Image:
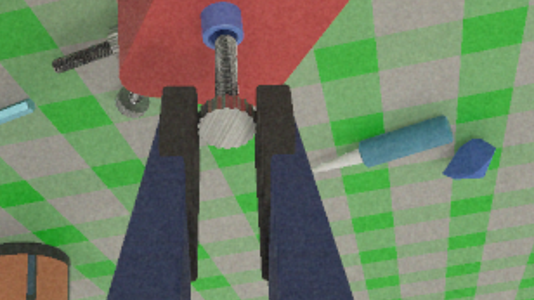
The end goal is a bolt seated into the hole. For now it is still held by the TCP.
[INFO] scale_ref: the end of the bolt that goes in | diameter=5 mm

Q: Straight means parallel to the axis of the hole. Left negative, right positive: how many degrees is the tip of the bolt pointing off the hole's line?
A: 3°
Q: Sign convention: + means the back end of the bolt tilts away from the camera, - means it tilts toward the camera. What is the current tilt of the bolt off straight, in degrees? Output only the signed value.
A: -14
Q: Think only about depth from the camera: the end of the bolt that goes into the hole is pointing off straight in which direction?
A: Away from the camera
